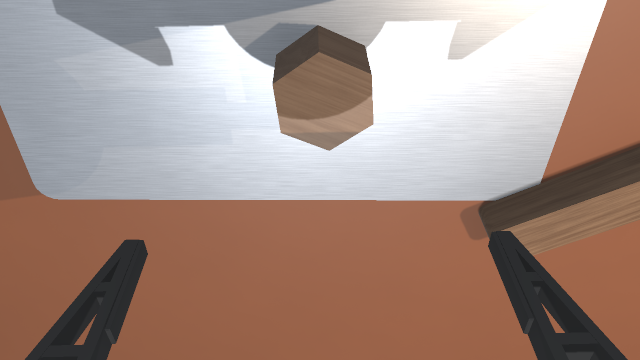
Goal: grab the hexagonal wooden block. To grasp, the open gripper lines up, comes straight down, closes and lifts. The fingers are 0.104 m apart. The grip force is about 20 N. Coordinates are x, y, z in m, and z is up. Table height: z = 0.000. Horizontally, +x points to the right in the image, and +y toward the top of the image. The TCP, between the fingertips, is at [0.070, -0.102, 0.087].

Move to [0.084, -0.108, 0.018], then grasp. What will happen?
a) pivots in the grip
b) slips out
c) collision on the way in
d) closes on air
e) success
b
